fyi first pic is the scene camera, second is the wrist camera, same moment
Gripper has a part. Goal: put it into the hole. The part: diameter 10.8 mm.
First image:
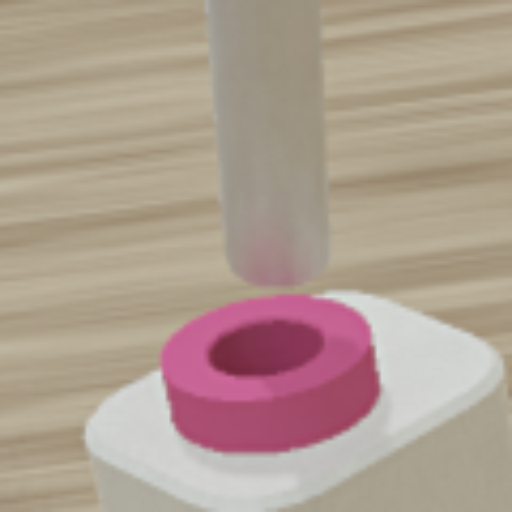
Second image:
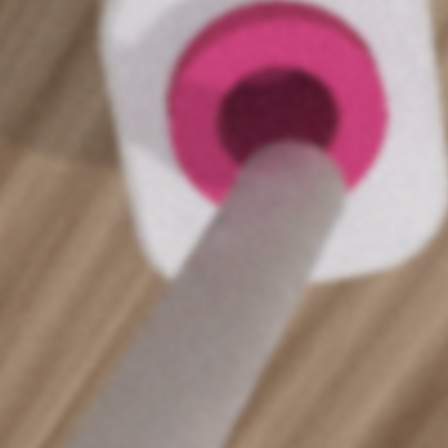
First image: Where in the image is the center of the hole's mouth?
(265, 346)
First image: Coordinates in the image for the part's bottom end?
(277, 252)
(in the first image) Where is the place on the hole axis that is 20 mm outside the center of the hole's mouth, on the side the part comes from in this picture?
(230, 166)
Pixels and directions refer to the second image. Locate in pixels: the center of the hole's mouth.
(277, 122)
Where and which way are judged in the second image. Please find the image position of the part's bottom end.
(292, 192)
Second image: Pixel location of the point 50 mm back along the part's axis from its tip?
(161, 418)
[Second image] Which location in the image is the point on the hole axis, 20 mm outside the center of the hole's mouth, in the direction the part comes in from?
(294, 204)
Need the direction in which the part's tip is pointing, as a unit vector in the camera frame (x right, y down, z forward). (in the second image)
[0.40, -0.43, 0.81]
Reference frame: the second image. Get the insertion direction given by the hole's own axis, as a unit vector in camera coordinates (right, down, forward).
[0.12, -0.48, 0.87]
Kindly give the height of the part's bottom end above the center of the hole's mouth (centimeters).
0.89 cm
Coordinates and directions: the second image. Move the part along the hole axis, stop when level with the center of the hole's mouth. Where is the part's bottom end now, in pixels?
(285, 156)
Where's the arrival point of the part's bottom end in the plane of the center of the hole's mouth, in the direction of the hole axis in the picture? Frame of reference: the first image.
(292, 330)
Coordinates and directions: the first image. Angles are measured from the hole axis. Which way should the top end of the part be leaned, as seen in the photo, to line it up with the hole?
Left
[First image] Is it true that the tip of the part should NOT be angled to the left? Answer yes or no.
yes
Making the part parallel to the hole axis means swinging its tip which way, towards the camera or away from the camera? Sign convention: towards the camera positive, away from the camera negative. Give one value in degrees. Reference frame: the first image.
16
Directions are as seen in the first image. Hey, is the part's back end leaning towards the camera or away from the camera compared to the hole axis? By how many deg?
towards, 16°
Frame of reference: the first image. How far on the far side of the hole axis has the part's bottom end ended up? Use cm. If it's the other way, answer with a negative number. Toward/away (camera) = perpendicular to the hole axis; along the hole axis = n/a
0.25
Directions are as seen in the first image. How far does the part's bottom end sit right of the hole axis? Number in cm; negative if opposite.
0.31
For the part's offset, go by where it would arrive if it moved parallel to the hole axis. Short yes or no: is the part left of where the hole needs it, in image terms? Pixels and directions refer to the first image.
No
